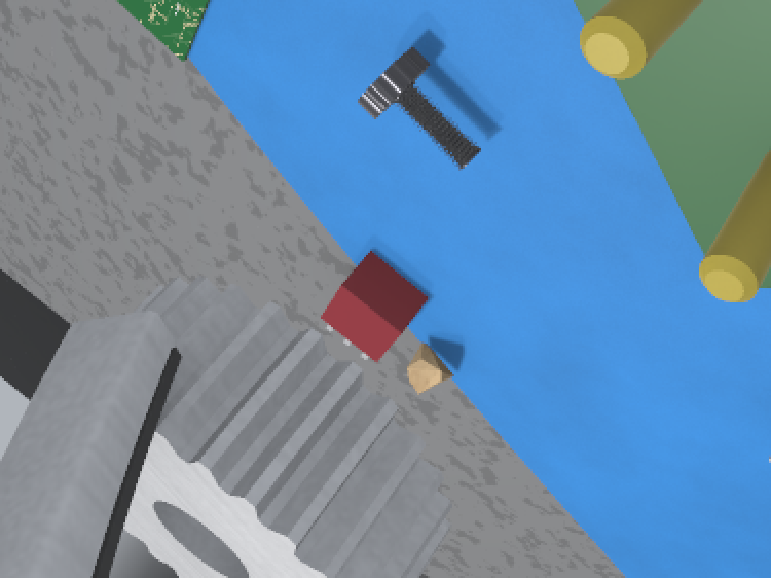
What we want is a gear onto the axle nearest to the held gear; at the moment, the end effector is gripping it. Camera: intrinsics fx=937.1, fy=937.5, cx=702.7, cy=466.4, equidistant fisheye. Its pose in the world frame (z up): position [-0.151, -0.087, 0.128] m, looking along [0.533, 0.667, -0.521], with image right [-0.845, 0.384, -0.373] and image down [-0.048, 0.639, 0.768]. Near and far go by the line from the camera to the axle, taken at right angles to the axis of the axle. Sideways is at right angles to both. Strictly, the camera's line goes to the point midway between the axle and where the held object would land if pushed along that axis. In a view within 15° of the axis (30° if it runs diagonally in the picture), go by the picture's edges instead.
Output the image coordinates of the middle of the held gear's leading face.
[289, 426]

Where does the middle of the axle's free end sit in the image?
[606, 53]

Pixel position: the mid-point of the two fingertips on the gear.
[233, 492]

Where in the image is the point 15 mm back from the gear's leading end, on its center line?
[207, 532]

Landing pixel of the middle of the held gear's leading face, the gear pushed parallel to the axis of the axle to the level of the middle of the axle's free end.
[602, 53]

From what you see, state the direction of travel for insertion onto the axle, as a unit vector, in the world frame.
[0.00, 0.00, -1.00]

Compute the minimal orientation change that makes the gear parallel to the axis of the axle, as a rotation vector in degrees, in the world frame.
[-3, 1, 0]

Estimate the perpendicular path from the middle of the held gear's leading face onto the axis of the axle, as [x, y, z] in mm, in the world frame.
[-0.7, 0.3, 0.0]

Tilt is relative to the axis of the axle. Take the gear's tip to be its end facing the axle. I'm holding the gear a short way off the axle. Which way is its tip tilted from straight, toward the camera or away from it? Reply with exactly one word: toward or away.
away

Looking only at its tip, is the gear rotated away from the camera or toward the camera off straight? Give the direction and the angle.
Away from the camera, 3°

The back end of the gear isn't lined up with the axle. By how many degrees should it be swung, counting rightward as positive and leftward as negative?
+2°
